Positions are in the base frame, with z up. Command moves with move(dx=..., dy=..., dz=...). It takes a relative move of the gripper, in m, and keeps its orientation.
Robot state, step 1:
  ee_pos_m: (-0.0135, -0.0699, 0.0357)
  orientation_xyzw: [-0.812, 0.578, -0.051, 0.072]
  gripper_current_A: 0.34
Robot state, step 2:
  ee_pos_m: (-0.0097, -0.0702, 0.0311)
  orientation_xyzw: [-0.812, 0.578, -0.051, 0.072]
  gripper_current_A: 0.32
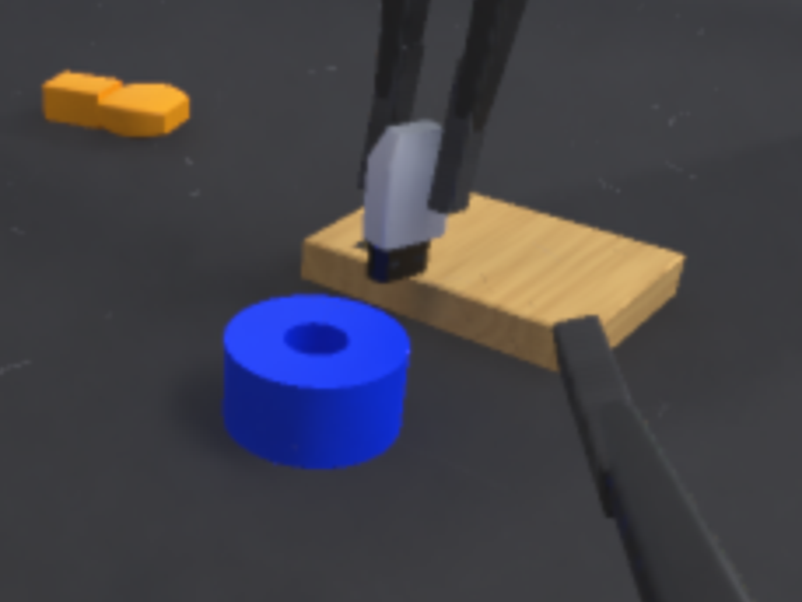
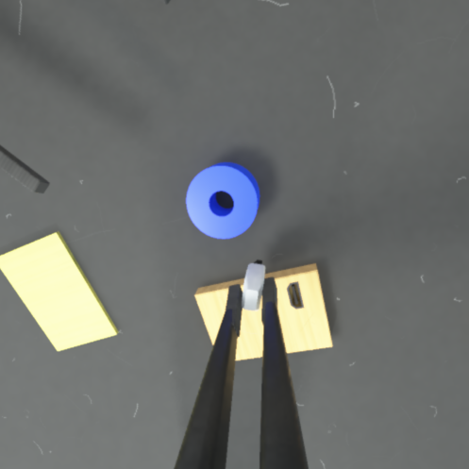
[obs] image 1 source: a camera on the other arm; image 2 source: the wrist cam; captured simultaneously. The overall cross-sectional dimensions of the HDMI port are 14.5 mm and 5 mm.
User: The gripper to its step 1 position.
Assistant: move(dx=-0.0038, dy=0.0003, dz=0.0046)
